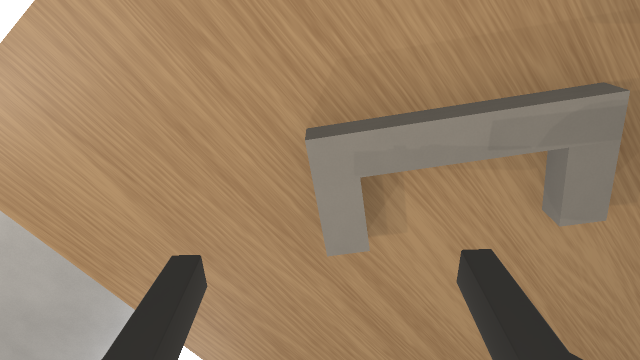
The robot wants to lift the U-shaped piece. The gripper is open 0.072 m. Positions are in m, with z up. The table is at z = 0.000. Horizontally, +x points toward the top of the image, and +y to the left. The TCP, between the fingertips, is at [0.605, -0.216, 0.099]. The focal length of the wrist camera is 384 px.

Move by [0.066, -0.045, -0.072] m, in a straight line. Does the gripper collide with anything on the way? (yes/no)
no

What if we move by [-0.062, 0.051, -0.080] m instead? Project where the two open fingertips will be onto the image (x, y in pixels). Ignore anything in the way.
[166, 266] and [298, 263]

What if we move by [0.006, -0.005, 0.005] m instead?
[215, 266] and [488, 261]
